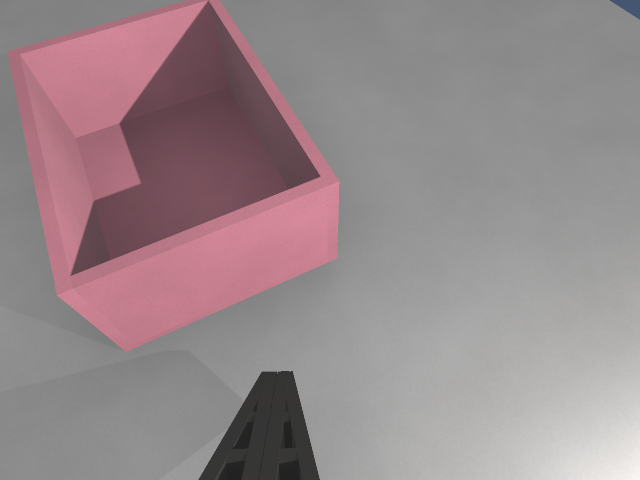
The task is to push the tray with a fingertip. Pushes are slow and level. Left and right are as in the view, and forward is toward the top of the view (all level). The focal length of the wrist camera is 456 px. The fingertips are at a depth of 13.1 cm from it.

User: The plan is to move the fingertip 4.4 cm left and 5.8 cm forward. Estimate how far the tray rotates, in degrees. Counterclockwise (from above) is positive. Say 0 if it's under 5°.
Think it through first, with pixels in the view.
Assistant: The push goes from (278, 396) to (163, 229).
In the view, it goes mostly up.
The center of mass is at (178, 165). Projected to the push's height, it's at (180, 169).
The push's line passes left of the center of mass.
Pushing up, left of the center of mass, turns it clockwise.
Answer: -13
